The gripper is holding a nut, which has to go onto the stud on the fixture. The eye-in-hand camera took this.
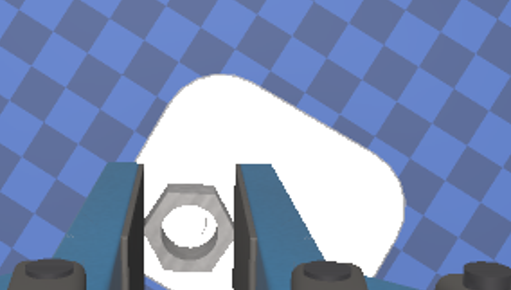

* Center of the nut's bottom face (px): (189, 221)
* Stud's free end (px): (183, 221)
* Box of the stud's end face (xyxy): [160, 199, 206, 244]
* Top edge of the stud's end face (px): (183, 199)
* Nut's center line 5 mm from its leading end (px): (189, 230)
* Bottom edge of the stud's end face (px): (183, 244)
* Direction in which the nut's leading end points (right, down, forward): [-0.01, -0.27, 0.96]
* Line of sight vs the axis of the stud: 2.2°
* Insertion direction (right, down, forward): [0.02, 0.03, 1.00]

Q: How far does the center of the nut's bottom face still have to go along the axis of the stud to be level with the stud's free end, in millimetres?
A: Hard to tell from nearly end-on: roughly 0 to 15 mm. A look from the side would settle it.
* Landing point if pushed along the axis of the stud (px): (190, 221)

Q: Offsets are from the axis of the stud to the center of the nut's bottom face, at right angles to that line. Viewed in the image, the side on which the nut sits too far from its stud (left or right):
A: Right

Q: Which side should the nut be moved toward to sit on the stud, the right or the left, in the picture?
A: left

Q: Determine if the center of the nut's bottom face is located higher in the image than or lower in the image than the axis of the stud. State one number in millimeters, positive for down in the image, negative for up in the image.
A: 0.0

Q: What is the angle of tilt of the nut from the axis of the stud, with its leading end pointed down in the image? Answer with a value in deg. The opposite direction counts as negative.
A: -16.8
